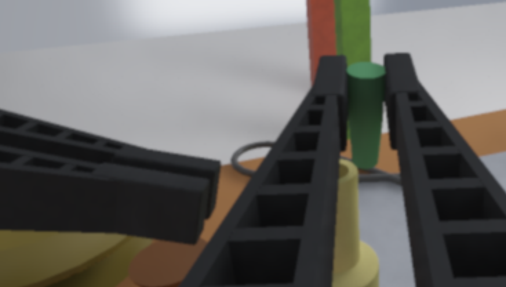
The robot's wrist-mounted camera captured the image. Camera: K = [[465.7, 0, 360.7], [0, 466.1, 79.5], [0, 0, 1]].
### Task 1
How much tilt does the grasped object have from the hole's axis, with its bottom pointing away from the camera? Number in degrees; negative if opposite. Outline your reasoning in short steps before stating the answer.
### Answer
If it were straight, the grasped object would be seen about 62° from end-on
It's seen about 54° from end-on
Its top leans 62 - 54 = 8° towards the camera, so its bottom points away from the camera
Answer: +8
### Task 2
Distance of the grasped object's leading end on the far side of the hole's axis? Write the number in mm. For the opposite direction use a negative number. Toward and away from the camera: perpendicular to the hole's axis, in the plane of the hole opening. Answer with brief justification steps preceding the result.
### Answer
Bottom at [365, 160], hole at [331, 170]
Gap along the axis ≈ 3.9 mm
Pushed straight in, it lands at [365, 170]
Its miss has a component of 1.4 px towards the camera
Scale that way ≈ 1.38 px/mm
Offset = 1.4 / 1.38 = 1.0 mm
Answer: -1.0
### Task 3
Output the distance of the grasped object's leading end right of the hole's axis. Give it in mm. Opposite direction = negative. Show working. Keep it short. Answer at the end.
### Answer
Bottom at [365, 160], hole at [331, 170]
Gap along the axis ≈ 3.9 mm
Pushed straight in, it lands at [365, 170]
Its miss has a component of 33.9 px right
Scale that way ≈ 2.81 px/mm
Offset = 33.9 / 2.81 = 12.1 mm
Answer: +12.1
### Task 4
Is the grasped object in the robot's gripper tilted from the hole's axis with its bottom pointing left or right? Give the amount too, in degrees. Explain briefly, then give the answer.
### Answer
Bottom at [365, 160]
30 mm back along its center line: [366, 84]
If it were straight, that would be at [362, 80]
The difference has a component of 2.6 px right
At about 3.03 px/mm, that's 2.6 / 3.03 = 0.9 mm
Its top leans asin(0.9 / 30) = 2° that way, so its bottom points left
Answer: Left, 2 degrees
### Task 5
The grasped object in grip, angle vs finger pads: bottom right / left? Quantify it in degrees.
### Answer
Left, 3 degrees
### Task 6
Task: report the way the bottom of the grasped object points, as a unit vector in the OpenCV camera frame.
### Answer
[-0.01, 0.90, 0.44]
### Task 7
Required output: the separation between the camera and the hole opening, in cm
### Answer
17.0 cm
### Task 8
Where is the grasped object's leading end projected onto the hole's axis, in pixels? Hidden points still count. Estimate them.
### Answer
[331, 161]
